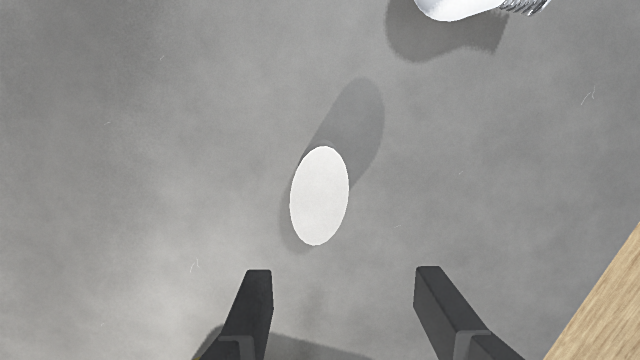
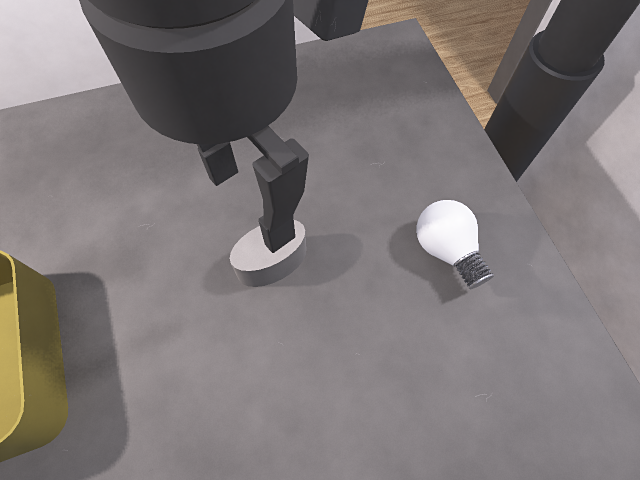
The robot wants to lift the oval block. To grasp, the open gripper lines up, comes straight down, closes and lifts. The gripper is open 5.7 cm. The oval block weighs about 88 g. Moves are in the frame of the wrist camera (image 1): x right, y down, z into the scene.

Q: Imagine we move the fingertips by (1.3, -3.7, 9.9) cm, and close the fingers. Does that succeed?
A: No.
